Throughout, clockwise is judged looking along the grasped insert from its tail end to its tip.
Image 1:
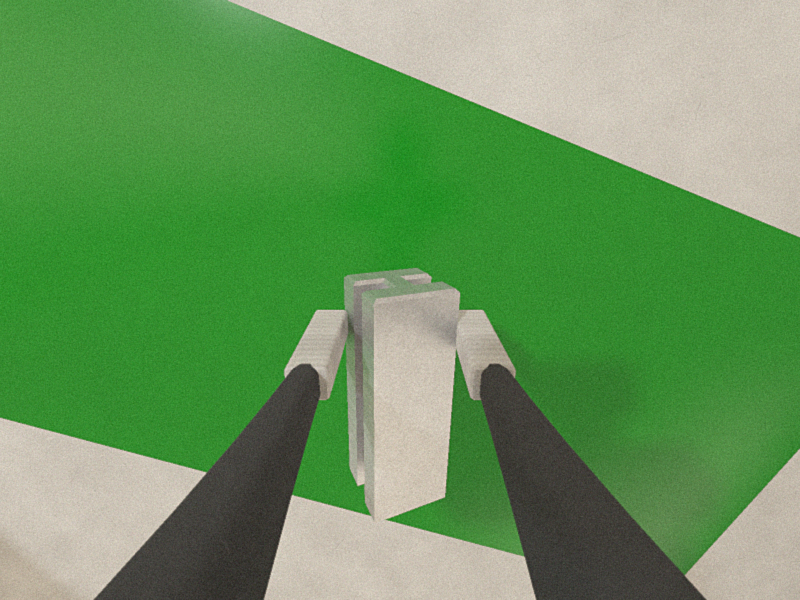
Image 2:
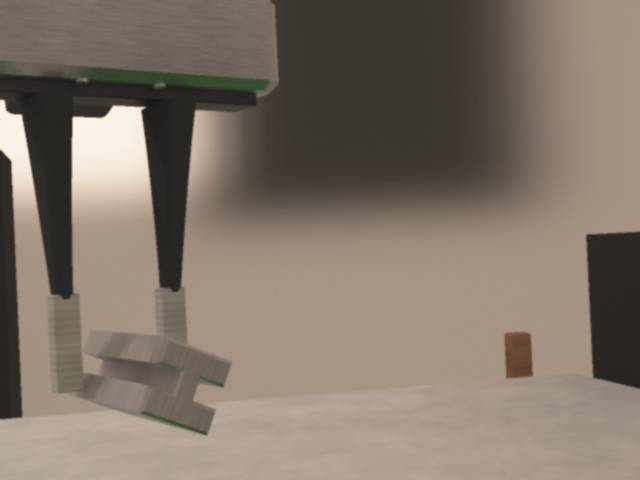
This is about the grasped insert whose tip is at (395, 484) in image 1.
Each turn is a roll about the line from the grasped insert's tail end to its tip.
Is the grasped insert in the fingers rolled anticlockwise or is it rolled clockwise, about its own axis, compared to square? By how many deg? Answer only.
25 deg anticlockwise
